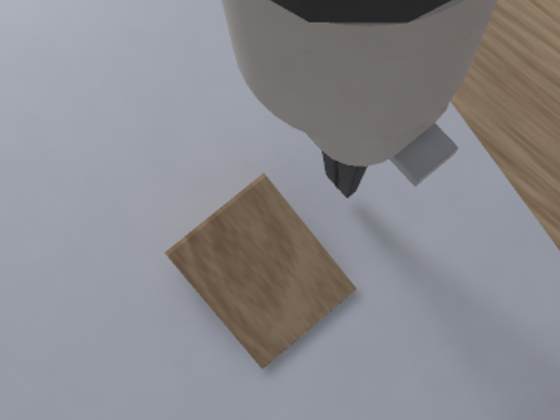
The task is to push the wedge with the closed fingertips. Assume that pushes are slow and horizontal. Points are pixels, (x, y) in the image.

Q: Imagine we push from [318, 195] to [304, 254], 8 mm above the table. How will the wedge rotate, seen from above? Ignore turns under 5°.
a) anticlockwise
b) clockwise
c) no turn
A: b
